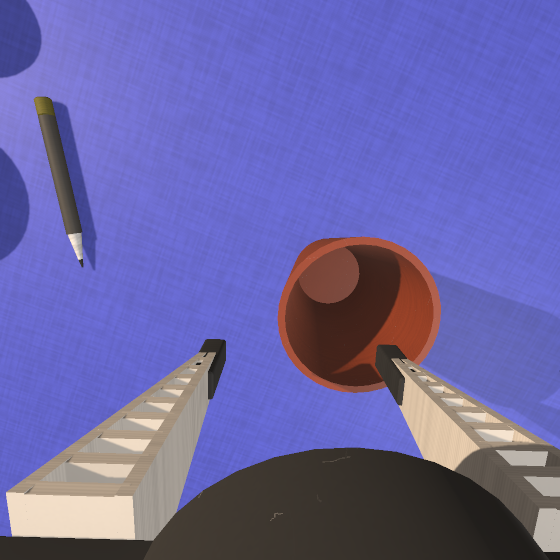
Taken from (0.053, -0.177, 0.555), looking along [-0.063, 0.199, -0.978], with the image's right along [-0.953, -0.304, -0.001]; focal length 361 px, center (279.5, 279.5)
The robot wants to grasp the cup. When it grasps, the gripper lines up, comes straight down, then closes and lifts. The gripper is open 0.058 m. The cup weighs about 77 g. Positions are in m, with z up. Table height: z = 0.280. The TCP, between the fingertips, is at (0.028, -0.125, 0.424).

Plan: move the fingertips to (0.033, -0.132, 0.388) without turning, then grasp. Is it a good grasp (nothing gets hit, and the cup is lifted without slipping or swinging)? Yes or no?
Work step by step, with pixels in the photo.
Open fingertips: (230, 304) and (350, 308)
Their height above the table: 0.108 m
Way in: clear.
The fingers overlap it by 0.004 m from their tips.
Width at the pads: 0.004 m
Once gripped, the pads press on it about 10° from head-on.
Weight: about 77 g
Center of mass: (339, 289), 0.036 m horizontally from the middle of where it's gripped
The pads can hold that.
Answer: Yes

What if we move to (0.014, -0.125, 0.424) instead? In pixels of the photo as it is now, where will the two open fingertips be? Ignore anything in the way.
(260, 360) and (408, 365)

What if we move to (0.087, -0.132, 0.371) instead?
(134, 264) and (246, 268)
